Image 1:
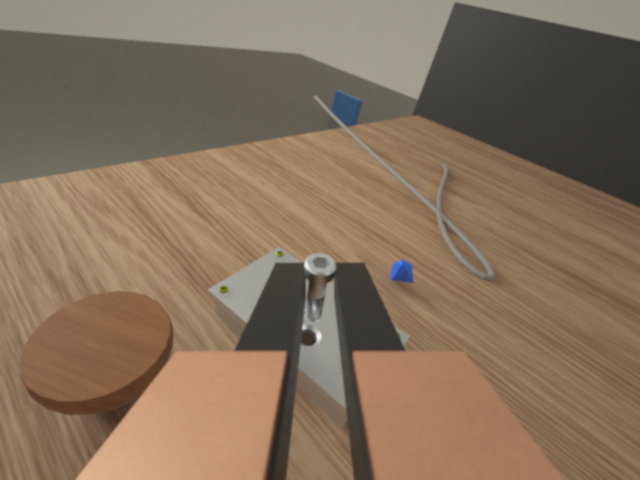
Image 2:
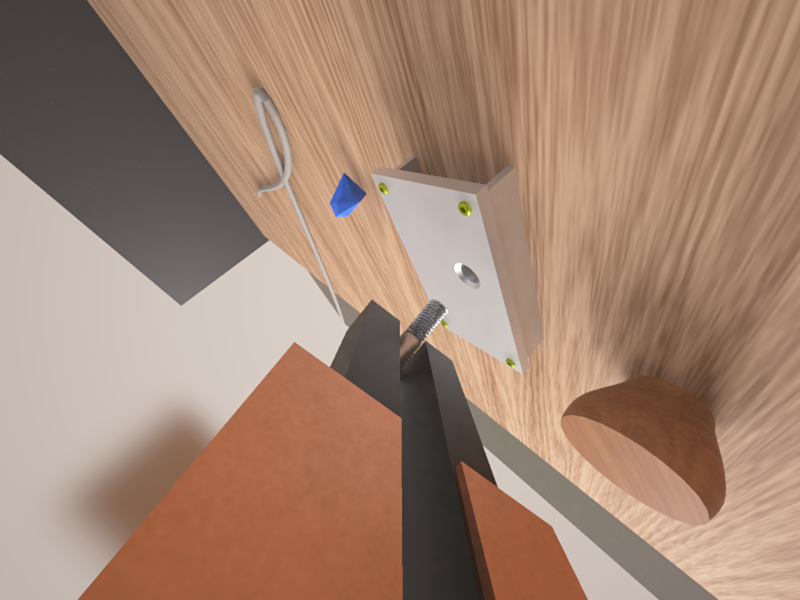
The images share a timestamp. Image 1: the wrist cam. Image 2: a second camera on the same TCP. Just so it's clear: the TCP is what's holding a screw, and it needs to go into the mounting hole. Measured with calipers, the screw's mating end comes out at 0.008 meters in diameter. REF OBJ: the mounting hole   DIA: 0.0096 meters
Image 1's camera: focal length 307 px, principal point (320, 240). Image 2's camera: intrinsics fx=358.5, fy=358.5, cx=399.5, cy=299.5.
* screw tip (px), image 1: (313, 315)
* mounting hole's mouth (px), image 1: (308, 335)
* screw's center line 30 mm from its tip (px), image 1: (320, 268)
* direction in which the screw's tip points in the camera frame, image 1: [-0.10, 0.77, 0.64]
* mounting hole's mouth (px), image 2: (467, 276)
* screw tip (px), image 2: (439, 305)
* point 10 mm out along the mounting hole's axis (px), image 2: (449, 292)
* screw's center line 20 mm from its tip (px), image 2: (405, 346)
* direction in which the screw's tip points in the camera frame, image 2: [0.64, -0.72, 0.29]
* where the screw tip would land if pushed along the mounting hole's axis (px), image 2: (468, 277)
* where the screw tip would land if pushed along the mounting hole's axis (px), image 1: (306, 336)
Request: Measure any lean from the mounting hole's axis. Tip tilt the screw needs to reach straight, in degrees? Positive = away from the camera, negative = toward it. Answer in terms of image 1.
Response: -3°
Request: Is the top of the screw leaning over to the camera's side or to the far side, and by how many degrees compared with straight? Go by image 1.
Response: To the camera's side, 3 degrees.
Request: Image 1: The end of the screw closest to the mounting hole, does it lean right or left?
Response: It leans right.
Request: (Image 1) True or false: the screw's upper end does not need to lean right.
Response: false
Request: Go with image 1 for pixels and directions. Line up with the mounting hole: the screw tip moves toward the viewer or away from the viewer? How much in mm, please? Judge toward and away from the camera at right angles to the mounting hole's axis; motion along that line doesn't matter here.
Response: away, 0.5 mm
